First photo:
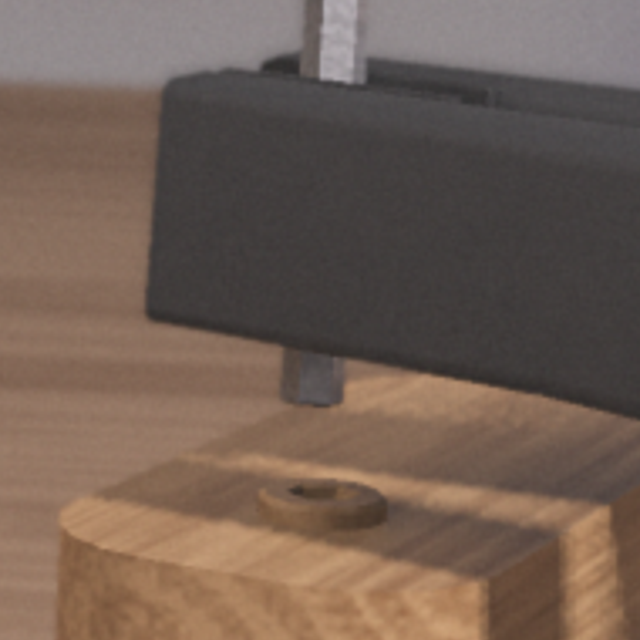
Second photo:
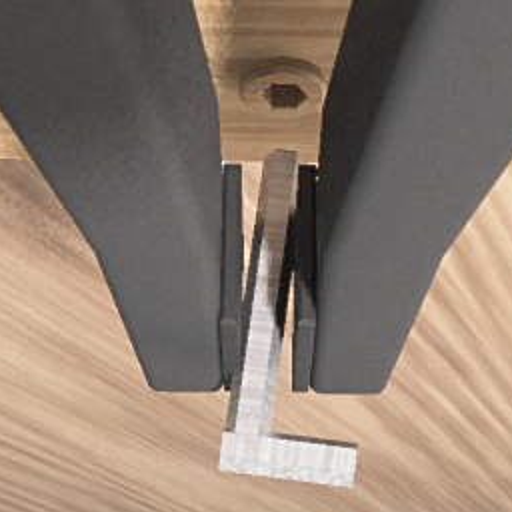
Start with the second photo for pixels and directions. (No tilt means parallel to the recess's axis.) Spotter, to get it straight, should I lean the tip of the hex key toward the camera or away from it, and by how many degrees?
Away from the camera, 3°
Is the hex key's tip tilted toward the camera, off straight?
Yes.
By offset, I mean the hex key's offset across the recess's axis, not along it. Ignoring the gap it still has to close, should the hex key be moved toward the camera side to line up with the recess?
Yes
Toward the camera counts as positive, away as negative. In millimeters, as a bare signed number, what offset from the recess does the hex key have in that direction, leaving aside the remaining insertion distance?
-1
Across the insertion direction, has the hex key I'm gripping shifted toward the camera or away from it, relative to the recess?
It has shifted away from the camera.
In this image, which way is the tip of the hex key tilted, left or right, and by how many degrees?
Right, 7 degrees
